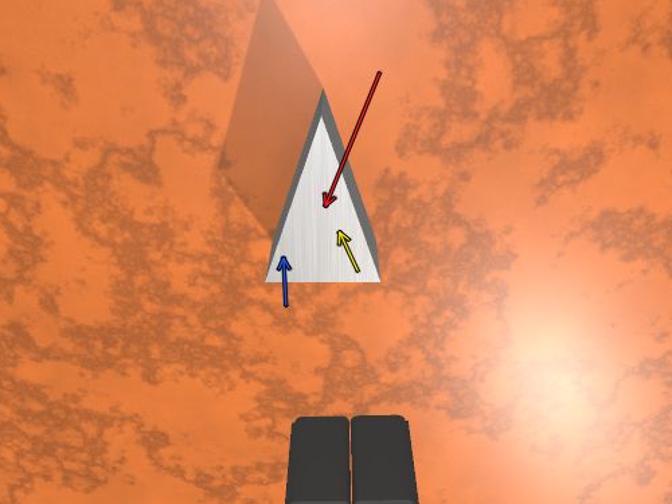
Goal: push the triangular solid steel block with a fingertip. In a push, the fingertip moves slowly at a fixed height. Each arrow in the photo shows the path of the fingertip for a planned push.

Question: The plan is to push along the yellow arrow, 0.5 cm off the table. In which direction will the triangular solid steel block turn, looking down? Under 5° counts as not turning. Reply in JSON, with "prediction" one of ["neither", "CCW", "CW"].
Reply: {"prediction": "neither"}
